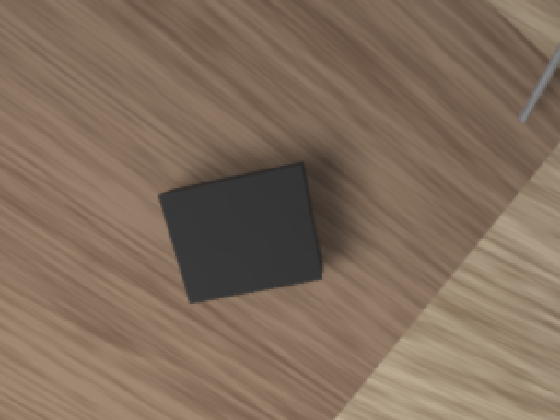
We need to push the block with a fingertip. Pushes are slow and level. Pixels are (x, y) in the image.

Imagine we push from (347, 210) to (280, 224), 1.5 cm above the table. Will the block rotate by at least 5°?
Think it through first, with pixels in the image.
In the image, it goes mostly left.
The center of mass is at (246, 233).
The push's line passes through the center of mass.
Pushing left, through the center of mass, slides it with almost no turn.
Answer: No
